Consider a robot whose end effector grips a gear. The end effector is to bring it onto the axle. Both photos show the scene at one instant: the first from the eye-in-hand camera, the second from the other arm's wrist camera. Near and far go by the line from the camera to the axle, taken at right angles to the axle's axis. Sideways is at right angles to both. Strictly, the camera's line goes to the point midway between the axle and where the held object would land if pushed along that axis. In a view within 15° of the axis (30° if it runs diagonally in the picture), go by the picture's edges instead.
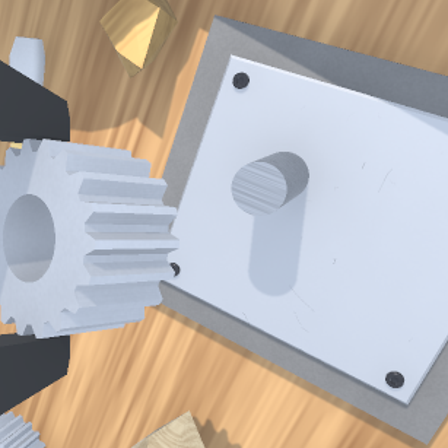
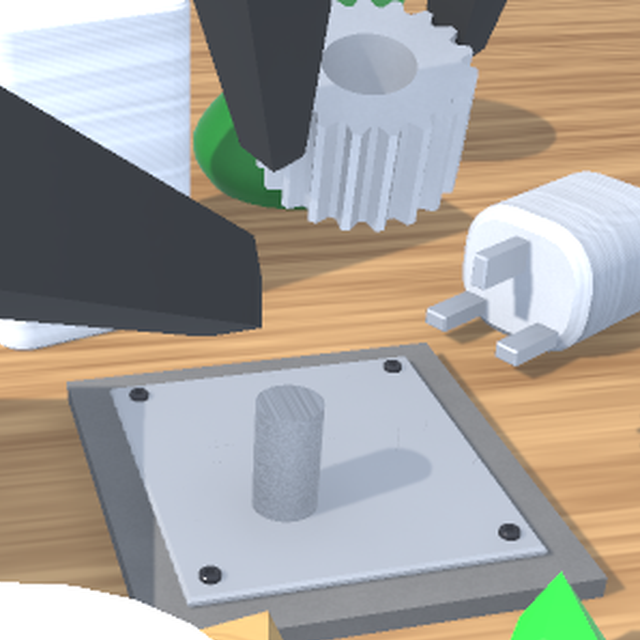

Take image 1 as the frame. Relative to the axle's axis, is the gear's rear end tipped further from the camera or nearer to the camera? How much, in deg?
further, 10°
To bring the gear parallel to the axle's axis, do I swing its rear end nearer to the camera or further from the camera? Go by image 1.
nearer
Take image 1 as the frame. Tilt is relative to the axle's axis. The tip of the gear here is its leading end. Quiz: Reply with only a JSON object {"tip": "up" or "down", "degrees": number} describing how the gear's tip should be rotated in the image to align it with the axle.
{"tip": "up", "degrees": 18}
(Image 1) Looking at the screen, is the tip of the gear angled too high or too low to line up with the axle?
Too low
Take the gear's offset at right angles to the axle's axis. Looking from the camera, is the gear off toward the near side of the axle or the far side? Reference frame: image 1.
Far side
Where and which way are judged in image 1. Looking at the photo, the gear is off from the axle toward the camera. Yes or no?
No
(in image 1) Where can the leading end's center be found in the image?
[109, 238]
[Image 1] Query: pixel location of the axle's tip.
[258, 189]
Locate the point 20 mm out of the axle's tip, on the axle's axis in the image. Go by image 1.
[230, 203]
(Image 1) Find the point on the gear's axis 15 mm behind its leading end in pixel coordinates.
[44, 238]
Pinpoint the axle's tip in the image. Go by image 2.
[290, 402]
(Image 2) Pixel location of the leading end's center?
[357, 160]
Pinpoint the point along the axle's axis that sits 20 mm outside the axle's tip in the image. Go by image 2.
[295, 306]
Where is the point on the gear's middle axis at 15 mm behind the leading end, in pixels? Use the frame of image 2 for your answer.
[367, 83]
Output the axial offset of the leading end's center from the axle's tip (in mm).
51 mm
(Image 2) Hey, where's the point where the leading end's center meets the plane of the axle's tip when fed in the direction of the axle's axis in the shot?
[336, 429]
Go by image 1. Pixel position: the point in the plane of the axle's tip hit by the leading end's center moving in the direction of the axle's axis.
[209, 193]
